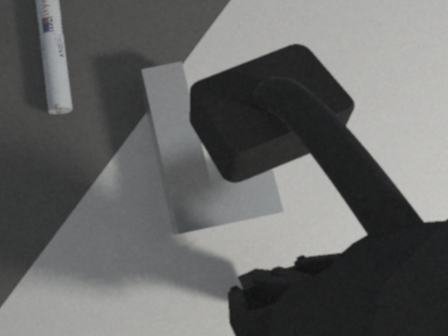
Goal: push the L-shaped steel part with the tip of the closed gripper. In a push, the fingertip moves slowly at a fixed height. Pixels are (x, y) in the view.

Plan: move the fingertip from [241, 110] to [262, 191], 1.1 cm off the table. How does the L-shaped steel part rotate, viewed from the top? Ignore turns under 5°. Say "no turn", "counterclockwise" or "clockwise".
clockwise
